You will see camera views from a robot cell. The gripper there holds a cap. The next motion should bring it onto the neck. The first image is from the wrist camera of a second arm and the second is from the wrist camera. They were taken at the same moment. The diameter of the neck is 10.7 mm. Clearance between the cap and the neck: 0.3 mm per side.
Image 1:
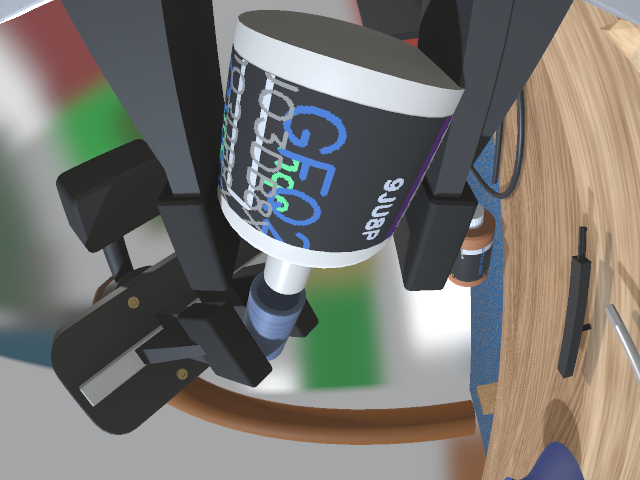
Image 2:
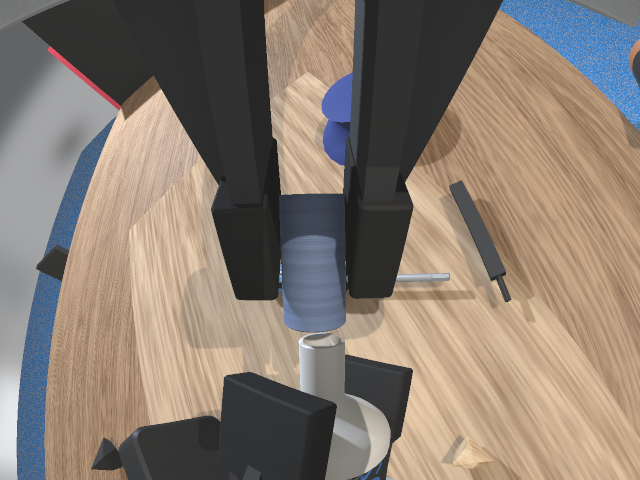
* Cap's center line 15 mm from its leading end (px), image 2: (313, 256)
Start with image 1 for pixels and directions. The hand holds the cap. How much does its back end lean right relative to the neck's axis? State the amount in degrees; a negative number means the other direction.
-2
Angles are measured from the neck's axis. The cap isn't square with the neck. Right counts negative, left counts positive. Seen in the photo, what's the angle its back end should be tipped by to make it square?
-2°
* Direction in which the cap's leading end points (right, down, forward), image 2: [0.02, 0.99, 0.10]
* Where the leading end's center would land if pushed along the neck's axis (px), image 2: (315, 340)
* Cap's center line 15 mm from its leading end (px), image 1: (269, 320)
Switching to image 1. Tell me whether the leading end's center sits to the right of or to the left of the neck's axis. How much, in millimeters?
0.6 mm left
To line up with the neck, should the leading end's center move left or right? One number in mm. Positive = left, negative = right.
-0.6
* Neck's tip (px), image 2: (321, 340)
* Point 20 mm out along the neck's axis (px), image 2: (320, 254)
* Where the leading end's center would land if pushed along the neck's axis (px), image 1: (281, 280)
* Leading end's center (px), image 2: (315, 321)
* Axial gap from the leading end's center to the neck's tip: 4.6 mm
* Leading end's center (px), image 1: (278, 291)
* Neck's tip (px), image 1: (285, 276)
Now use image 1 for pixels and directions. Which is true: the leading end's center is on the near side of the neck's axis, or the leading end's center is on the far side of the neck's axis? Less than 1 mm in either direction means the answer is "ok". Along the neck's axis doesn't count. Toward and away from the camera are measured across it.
Near side
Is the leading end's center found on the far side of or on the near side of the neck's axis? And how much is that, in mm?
1.4 mm to the near side
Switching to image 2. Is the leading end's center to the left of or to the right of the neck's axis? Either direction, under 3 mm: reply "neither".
neither
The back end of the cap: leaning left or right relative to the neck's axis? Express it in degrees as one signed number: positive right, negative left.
0
